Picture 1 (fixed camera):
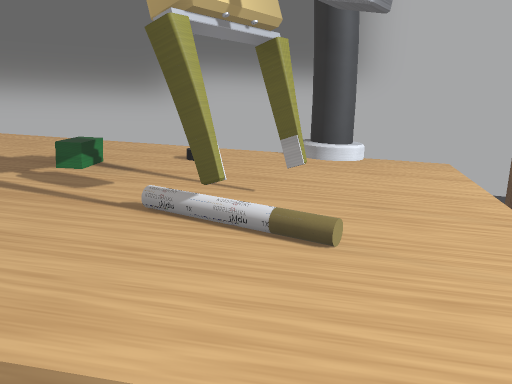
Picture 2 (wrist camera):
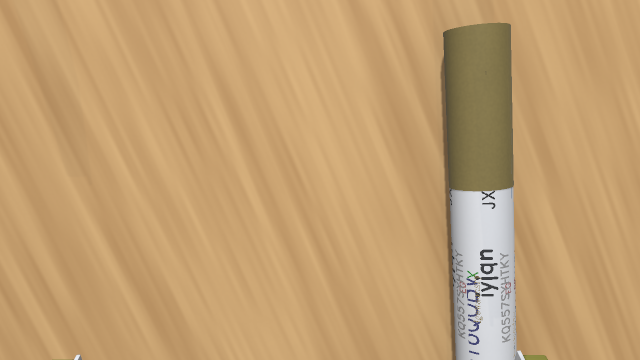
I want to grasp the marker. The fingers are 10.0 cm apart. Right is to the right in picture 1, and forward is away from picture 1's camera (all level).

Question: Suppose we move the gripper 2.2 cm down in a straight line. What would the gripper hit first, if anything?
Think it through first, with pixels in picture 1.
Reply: Path of the gripper's tip: [260, 173] to [259, 202]
Height above the table: 2.6 cm to 0.4 cm
After 0.7 cm, a finger hits the marker at [207, 195].
Answer: The marker
